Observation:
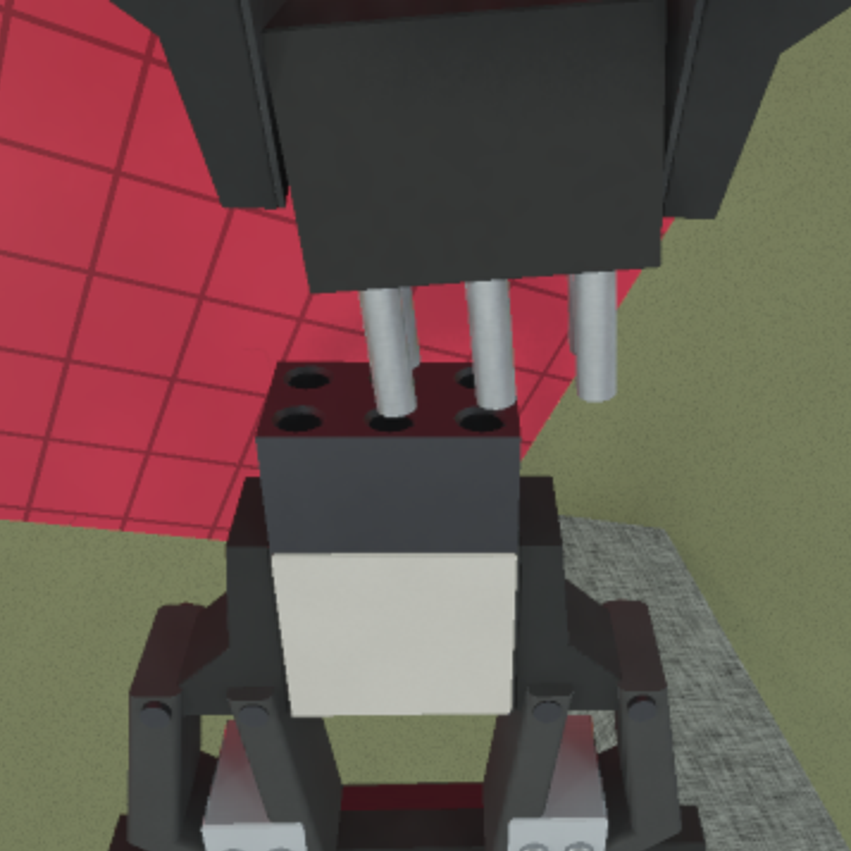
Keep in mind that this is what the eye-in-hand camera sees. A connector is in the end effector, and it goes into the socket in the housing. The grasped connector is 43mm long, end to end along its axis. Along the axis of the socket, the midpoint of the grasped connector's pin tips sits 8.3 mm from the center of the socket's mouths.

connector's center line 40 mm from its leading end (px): x=465, y=19
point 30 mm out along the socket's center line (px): x=382, y=171
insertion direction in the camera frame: [-0.03, 0.80, 0.60]
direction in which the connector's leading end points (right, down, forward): [0.07, 0.79, 0.60]
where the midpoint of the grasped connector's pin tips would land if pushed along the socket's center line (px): x=494, y=435
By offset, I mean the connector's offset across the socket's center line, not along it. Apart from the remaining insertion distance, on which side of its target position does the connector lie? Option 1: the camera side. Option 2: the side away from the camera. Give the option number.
1
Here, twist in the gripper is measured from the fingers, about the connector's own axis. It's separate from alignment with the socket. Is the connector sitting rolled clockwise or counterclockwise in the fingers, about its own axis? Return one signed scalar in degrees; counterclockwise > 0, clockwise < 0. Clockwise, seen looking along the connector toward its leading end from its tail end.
0
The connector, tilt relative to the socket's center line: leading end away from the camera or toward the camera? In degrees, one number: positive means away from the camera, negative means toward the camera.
0
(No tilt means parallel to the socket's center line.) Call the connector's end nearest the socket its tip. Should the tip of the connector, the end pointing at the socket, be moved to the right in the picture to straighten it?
No
